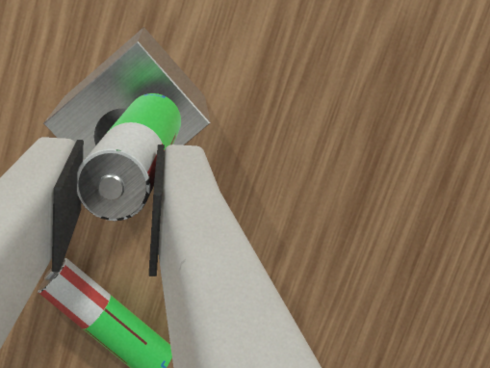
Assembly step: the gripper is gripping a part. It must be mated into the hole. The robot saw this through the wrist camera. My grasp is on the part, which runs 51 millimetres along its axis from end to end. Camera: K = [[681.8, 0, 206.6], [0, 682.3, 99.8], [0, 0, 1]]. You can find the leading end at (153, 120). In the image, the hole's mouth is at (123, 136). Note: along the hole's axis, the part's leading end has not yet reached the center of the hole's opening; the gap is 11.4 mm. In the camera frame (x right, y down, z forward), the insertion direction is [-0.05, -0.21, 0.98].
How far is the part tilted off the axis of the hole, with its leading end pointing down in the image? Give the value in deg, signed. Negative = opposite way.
-1
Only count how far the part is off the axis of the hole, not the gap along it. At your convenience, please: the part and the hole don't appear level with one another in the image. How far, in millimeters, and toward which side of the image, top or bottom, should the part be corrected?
Toward the bottom, 7.4 mm
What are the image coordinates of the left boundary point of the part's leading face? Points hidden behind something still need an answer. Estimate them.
(126, 119)
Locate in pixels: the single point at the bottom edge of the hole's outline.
(124, 164)
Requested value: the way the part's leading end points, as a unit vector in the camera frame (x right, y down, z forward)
[0.08, -0.22, 0.97]
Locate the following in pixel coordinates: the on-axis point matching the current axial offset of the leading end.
(120, 148)
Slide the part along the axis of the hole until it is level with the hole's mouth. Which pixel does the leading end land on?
(155, 110)
